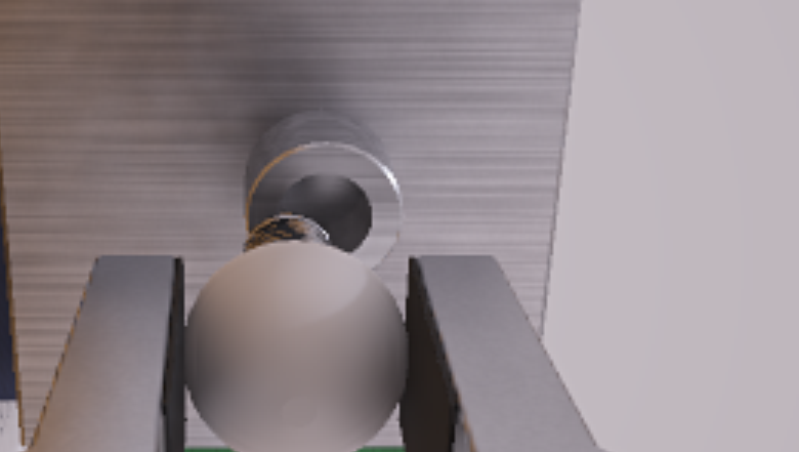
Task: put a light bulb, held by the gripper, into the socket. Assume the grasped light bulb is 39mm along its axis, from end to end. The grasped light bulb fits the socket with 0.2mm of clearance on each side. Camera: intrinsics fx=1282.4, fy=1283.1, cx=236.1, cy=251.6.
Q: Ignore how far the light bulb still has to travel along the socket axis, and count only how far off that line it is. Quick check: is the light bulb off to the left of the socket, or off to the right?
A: It's off to the left.
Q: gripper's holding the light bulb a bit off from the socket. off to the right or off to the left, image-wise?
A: to the left
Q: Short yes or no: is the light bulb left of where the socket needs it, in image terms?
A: Yes
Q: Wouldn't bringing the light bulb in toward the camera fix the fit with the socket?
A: Yes
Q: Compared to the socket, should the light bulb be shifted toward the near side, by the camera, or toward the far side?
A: Toward the near side, 3.8 mm.
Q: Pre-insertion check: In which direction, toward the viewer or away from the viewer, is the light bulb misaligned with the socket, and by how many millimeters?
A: Away from the viewer, 3.8 mm
